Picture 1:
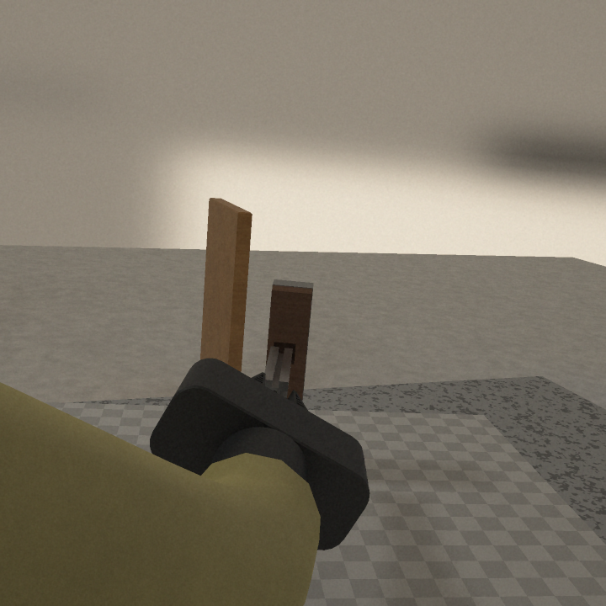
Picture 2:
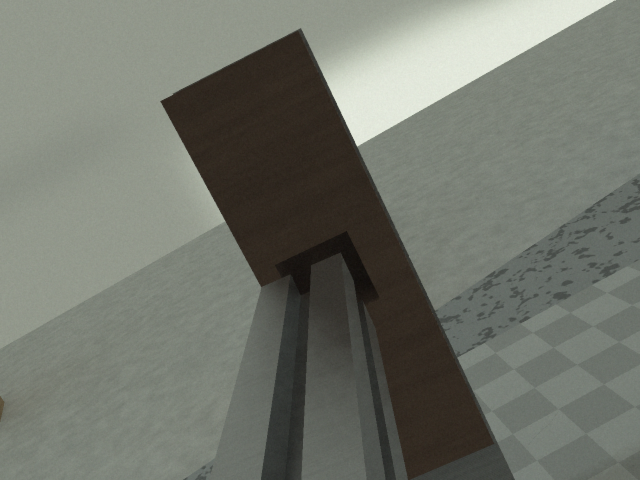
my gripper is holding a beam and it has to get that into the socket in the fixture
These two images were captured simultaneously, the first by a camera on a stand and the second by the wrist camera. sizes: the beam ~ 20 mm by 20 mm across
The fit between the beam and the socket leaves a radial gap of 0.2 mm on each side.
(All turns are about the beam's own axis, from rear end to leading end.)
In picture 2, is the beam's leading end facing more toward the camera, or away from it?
Away
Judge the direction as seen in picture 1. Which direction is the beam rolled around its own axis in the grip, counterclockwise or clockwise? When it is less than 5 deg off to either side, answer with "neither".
Counterclockwise
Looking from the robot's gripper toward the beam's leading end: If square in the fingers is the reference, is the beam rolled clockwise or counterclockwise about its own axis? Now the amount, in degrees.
Counterclockwise, 24 deg
